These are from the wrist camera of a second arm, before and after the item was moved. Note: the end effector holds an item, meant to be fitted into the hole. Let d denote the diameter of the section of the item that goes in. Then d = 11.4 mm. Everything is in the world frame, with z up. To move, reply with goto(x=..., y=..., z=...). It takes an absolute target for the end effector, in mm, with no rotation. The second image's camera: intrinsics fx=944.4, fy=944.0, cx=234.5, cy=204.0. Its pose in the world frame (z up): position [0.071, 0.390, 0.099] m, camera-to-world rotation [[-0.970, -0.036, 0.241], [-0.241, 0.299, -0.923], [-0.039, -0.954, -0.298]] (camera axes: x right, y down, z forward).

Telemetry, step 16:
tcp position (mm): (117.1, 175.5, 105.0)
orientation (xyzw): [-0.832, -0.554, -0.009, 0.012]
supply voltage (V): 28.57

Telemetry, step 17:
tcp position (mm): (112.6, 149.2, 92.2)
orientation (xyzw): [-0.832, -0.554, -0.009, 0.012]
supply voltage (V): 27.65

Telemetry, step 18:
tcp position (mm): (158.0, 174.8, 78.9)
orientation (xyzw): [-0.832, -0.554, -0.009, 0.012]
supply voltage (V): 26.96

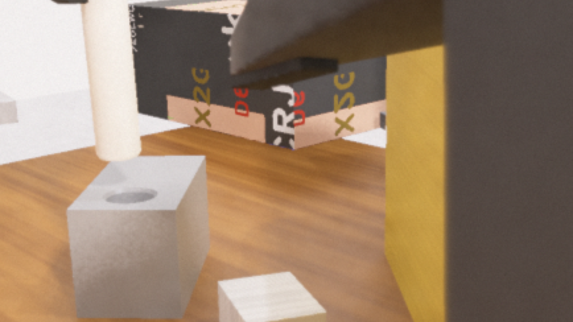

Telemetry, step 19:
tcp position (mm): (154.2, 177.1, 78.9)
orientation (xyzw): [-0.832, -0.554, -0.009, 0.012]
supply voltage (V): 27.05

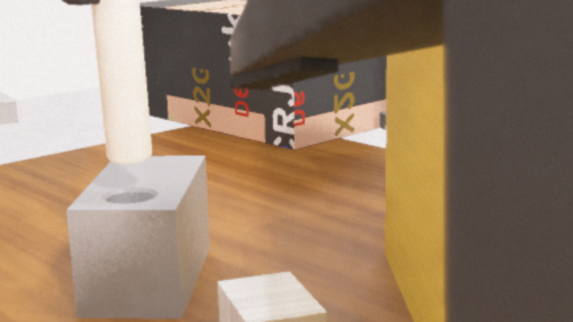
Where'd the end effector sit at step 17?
(112.6, 149.2, 92.2)

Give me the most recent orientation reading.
[-0.832, -0.554, -0.009, 0.012]

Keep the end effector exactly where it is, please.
goto(x=154.2, y=177.1, z=78.9)
